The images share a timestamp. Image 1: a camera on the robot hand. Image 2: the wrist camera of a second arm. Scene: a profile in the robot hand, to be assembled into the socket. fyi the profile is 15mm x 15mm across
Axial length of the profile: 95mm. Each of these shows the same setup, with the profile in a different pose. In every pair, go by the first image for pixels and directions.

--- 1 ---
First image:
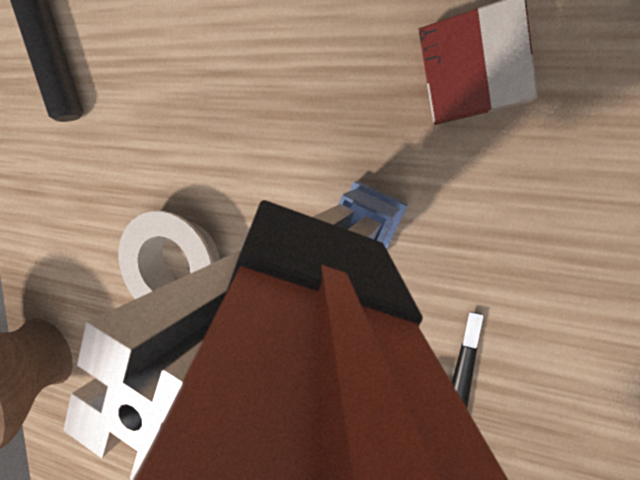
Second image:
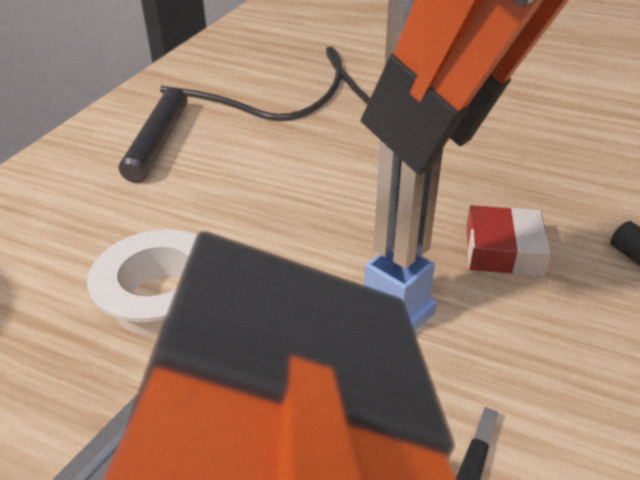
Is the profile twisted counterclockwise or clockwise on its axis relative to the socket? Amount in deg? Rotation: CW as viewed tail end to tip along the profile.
0°
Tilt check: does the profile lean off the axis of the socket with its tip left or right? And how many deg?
0°
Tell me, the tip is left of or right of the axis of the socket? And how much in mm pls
0.0 mm
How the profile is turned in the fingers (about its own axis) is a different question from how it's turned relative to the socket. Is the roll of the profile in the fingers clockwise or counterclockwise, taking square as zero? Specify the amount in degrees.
0°
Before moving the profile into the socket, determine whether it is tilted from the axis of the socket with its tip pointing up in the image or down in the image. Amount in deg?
0°

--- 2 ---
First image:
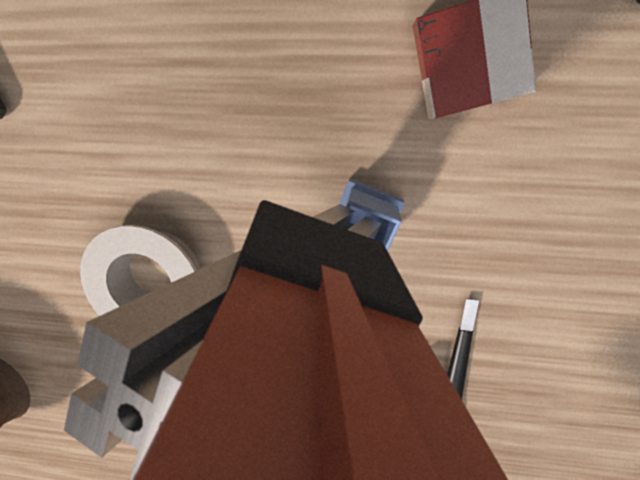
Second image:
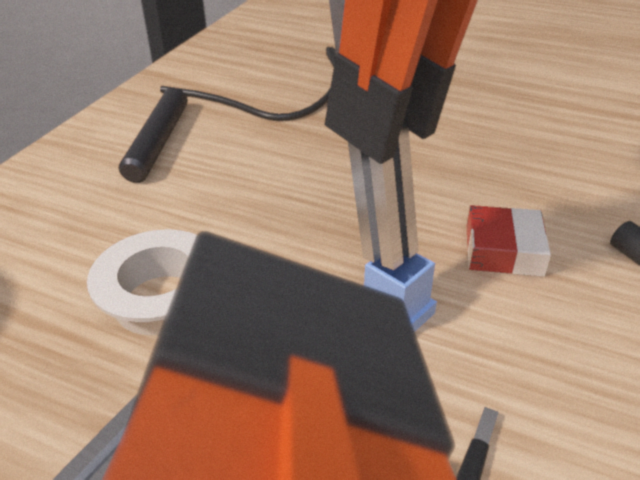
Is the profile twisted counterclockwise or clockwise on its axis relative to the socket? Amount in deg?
1° clockwise
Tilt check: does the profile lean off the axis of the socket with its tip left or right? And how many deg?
11° right
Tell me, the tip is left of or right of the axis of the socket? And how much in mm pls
4.3 mm left
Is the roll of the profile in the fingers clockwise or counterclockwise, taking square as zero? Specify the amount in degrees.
0°
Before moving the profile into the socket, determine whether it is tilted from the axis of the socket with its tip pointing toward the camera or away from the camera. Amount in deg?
5° away

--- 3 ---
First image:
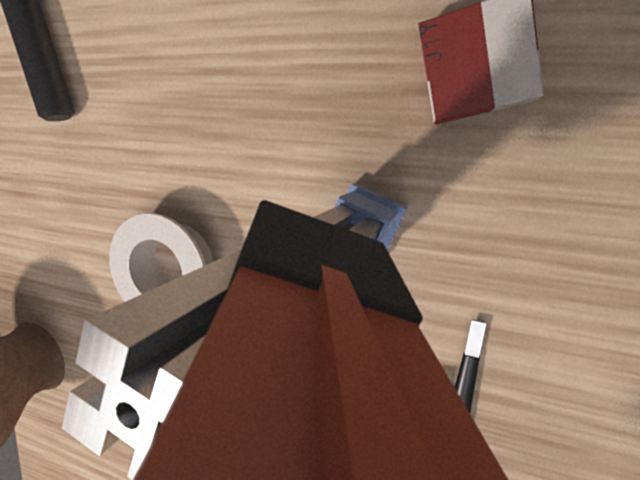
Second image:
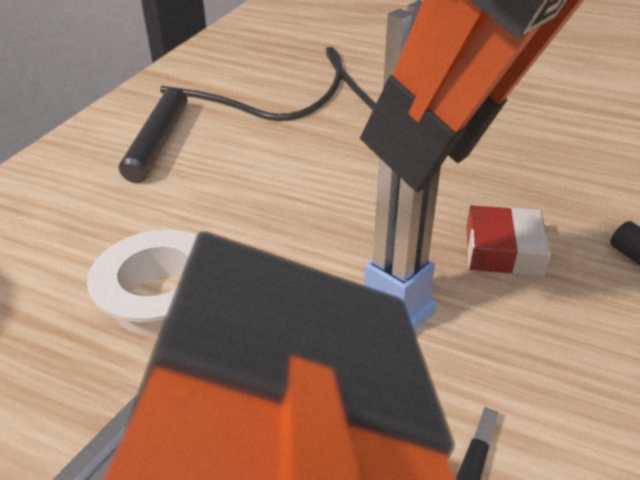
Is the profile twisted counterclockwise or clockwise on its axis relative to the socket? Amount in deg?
0°
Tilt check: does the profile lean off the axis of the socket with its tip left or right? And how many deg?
0°
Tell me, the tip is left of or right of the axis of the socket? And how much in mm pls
0.0 mm
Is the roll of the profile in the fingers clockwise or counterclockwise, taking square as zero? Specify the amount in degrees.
0°
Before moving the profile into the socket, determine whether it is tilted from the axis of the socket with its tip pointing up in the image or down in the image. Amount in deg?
0°

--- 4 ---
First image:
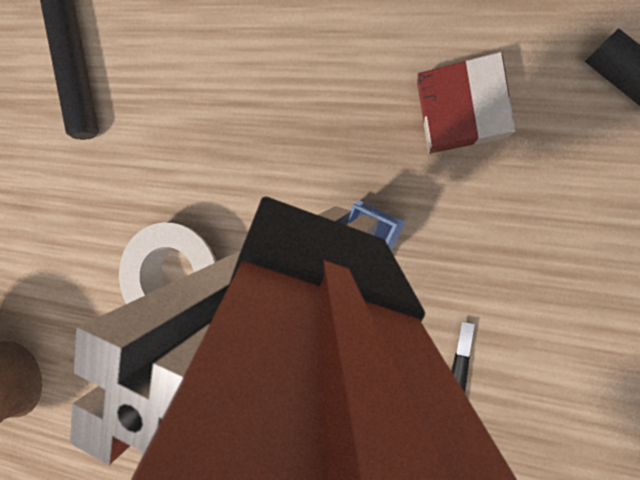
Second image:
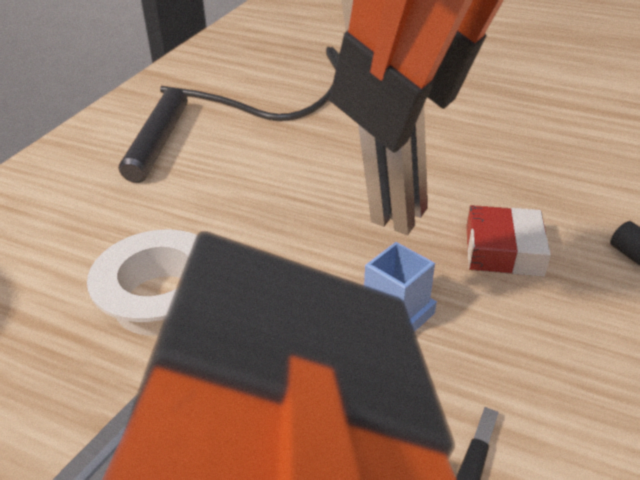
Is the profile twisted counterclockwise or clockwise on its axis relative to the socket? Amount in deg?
8° counterclockwise
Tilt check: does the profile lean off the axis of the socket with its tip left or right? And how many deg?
5° right
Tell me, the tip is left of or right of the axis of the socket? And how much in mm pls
2.1 mm left
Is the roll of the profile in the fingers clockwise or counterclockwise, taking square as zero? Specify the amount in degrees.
8° counterclockwise
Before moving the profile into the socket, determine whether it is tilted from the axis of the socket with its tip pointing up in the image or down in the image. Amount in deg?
10° up

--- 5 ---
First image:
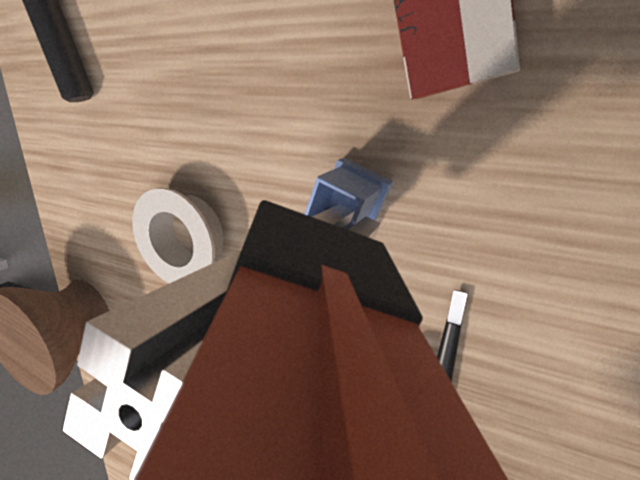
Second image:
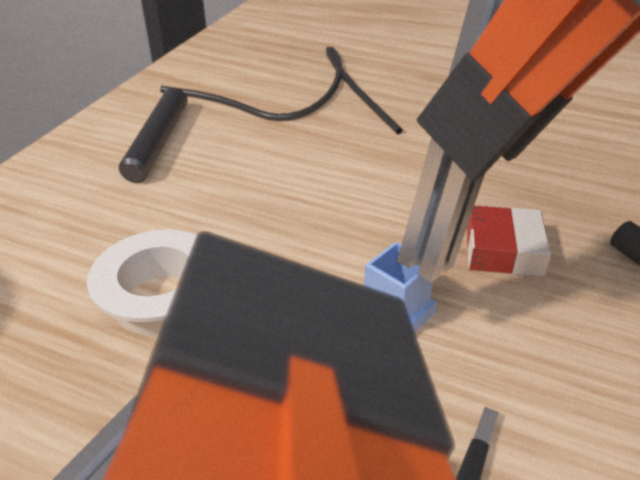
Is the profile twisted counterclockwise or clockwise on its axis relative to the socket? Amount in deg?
1° counterclockwise
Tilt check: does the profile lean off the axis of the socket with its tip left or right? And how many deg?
7° left
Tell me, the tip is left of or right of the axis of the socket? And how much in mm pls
10.3 mm right
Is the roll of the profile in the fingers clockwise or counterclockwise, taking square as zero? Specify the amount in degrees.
0°
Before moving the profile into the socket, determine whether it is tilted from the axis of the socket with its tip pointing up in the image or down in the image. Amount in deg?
8° down

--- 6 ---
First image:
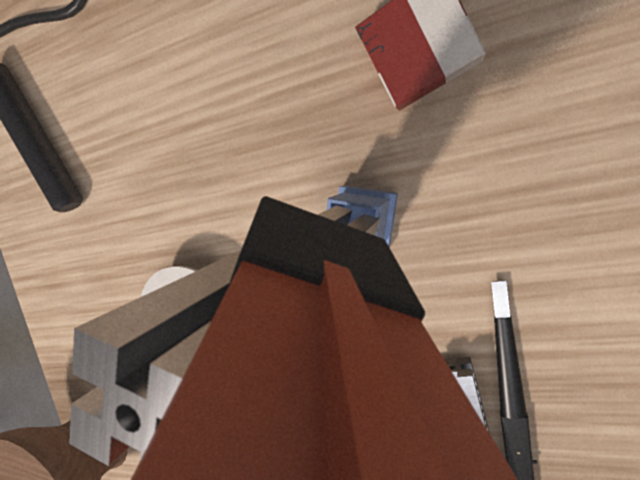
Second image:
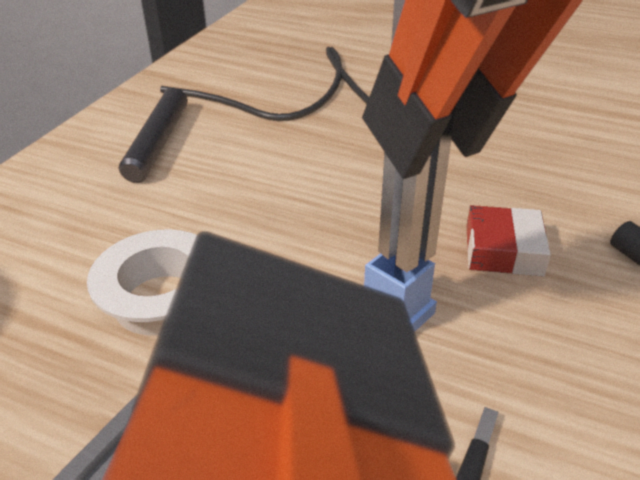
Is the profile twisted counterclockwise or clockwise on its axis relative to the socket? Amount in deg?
8° clockwise
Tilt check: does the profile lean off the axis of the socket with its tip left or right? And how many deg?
0°
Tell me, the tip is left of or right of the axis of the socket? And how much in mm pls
2.3 mm right
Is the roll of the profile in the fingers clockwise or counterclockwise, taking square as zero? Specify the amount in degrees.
9° counterclockwise
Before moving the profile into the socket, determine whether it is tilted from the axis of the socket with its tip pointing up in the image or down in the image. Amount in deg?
0°
